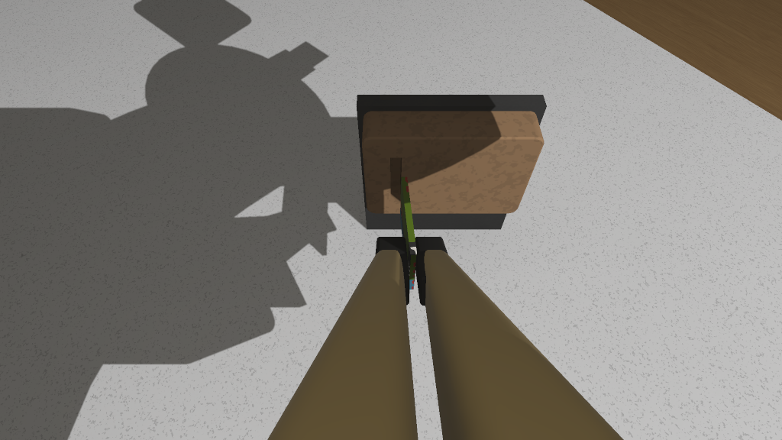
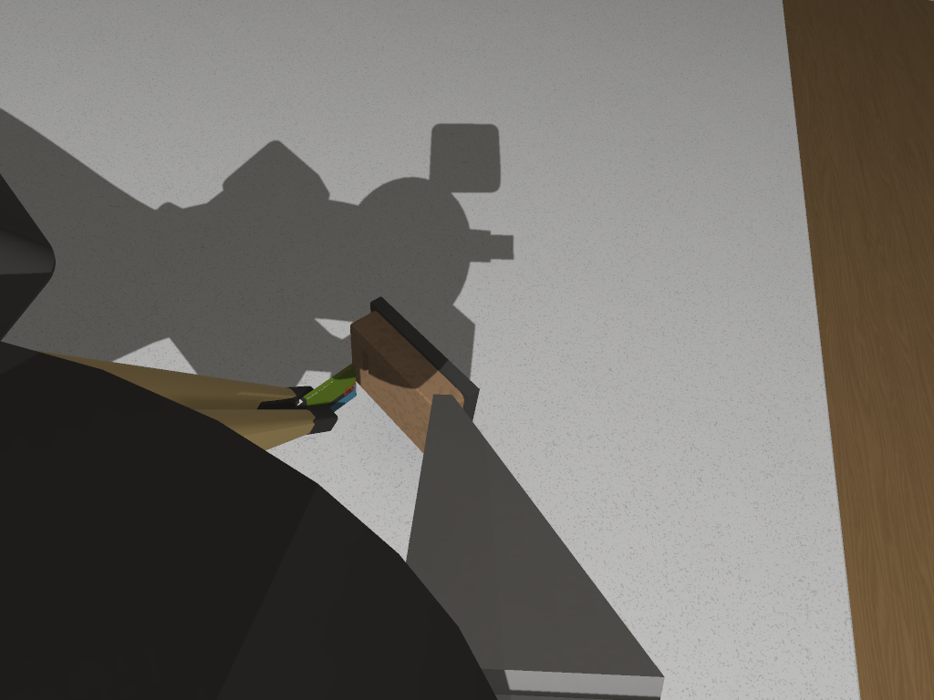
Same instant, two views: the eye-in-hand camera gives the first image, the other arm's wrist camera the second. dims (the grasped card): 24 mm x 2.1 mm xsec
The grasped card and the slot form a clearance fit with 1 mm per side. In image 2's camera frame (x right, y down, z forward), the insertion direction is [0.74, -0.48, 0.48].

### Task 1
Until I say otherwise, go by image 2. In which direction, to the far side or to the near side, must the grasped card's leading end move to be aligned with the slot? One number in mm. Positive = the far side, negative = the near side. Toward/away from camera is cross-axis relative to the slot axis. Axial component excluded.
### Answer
1.9
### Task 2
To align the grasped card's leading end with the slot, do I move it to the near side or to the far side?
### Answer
far side
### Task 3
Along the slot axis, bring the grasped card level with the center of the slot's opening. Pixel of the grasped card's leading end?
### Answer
[369, 370]
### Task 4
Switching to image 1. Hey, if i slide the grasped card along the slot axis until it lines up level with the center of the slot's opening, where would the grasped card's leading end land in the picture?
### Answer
[403, 180]
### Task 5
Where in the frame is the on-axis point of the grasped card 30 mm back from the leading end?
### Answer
[411, 268]
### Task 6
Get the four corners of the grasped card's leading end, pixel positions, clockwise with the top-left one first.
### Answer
[401, 176], [407, 176], [405, 216], [400, 216]
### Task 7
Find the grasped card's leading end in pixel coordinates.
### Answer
[403, 197]
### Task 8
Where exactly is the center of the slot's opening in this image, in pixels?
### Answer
[395, 181]
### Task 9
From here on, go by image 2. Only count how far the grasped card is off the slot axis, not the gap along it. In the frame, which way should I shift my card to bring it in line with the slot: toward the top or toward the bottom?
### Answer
top
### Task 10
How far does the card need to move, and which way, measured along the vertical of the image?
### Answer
2.1 mm toward the top
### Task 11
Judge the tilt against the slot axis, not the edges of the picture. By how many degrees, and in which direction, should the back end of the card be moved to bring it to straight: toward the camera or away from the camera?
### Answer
2.5°, away from the camera
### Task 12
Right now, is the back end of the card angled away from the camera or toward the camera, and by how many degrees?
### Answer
Toward the camera, 2.5 degrees
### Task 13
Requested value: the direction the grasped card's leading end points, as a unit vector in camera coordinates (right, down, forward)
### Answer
[0.69, -0.52, 0.51]
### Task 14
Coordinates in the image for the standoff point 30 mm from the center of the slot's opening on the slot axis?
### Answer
[312, 400]
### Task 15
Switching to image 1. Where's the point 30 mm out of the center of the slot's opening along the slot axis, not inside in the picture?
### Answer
[396, 247]
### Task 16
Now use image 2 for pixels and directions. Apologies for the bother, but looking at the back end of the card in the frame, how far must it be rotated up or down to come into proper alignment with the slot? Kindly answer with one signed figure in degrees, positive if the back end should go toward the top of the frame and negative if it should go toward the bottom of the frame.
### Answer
+3.5°
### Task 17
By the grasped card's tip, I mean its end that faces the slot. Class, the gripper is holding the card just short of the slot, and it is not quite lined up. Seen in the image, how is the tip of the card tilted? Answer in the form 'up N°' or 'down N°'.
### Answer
up 3.5°
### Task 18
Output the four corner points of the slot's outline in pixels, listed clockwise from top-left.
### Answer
[362, 348], [368, 353], [368, 386], [363, 381]
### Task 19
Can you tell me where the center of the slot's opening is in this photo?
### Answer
[365, 367]
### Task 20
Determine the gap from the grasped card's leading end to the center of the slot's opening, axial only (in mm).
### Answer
8.6 mm
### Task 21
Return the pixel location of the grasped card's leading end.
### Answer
[354, 379]
